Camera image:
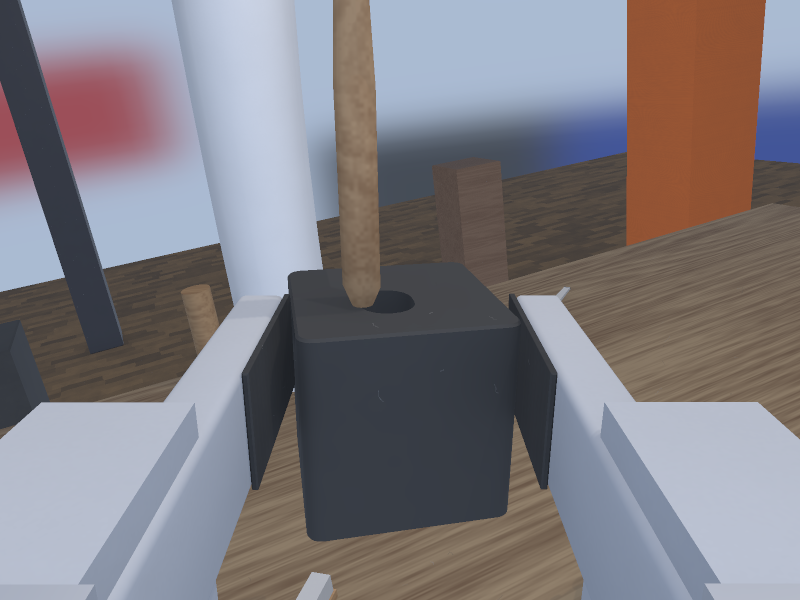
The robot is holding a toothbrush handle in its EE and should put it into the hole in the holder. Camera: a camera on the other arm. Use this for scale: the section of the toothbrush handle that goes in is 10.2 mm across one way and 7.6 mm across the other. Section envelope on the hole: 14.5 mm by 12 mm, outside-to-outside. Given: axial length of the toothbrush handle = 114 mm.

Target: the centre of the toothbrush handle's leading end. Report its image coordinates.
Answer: (362, 302)
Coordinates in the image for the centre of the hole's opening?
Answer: (385, 301)
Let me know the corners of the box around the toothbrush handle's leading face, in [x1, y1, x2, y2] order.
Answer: [350, 297, 373, 307]
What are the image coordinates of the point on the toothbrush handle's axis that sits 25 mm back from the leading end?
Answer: (357, 186)
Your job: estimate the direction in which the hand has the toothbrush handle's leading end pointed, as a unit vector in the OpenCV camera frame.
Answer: [0.01, 0.93, 0.37]
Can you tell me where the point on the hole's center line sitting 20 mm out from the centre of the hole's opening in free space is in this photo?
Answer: (385, 210)
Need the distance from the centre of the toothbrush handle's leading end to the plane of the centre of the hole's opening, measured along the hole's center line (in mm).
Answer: 0.2
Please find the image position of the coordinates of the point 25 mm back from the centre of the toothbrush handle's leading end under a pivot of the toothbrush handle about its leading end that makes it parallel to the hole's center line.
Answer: (359, 185)
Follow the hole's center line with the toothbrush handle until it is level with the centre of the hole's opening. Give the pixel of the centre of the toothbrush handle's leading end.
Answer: (362, 303)
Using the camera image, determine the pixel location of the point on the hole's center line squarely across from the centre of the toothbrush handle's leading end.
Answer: (385, 300)
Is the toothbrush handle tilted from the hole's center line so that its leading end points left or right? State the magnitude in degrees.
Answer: 0.9° right
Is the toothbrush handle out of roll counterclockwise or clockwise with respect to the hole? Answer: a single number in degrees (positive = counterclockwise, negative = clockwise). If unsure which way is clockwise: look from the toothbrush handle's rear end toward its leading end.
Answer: 2.0
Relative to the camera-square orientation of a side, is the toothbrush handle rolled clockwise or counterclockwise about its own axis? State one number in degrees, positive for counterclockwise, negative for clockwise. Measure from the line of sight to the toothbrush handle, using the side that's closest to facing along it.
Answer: 9.8
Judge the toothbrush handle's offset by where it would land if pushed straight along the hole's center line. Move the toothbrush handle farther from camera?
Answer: Yes
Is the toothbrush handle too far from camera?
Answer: No
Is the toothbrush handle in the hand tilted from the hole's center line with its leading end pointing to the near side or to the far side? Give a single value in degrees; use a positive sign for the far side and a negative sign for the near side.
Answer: 1.4
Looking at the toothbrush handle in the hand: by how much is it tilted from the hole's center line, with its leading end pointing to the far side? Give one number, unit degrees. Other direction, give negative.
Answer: 1.4
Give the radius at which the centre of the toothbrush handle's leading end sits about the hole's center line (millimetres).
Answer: 5.3
